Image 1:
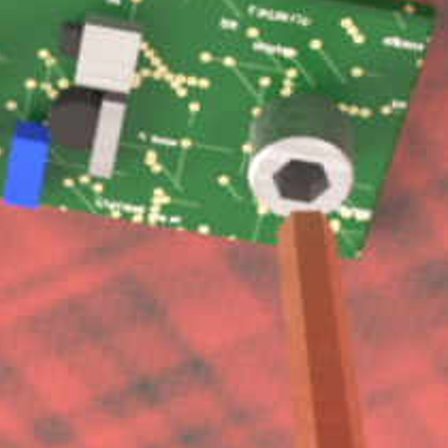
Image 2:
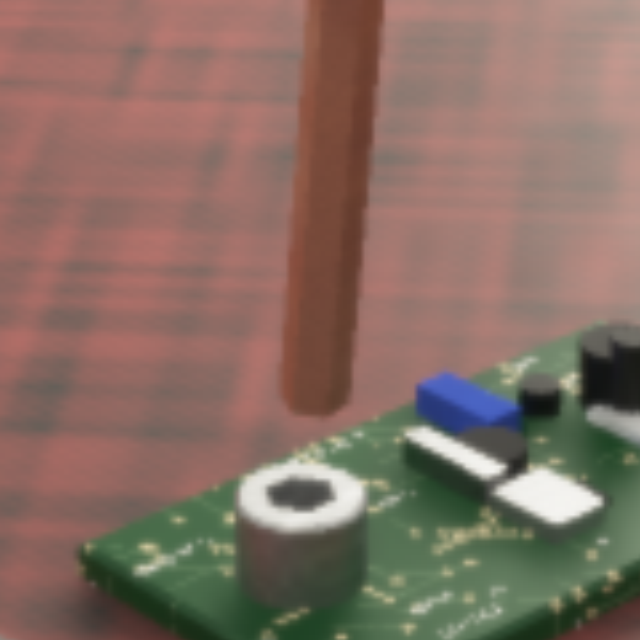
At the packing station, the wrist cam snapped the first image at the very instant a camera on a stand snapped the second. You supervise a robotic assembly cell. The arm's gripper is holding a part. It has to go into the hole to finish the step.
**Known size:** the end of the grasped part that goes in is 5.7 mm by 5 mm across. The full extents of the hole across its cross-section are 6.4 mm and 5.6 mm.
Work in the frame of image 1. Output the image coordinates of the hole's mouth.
(301, 181)

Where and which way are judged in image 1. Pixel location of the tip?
(305, 229)

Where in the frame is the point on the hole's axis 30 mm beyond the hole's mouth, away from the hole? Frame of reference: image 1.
(299, 404)

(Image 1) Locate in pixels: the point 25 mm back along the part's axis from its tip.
(325, 399)

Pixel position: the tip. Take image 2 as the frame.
(314, 401)

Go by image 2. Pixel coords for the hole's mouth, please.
(300, 494)

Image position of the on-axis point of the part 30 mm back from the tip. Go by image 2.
(339, 75)

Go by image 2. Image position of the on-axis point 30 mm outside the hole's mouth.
(298, 157)

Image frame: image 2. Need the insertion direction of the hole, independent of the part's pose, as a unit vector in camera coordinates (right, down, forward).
[0.04, 0.86, 0.51]

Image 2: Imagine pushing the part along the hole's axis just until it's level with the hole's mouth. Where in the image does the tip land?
(314, 502)

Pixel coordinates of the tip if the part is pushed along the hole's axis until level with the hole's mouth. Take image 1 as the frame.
(305, 168)

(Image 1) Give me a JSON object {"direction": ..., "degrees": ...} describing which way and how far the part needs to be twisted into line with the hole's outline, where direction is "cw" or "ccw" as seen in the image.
{"direction": "cw", "degrees": 9}

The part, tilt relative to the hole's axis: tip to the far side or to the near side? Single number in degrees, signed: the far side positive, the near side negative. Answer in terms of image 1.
8

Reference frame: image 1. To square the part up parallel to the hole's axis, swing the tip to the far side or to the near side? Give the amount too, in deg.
Near side, 8°

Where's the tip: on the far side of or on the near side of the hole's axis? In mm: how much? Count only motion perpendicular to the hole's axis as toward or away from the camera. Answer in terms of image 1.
Near side, 1.7 mm
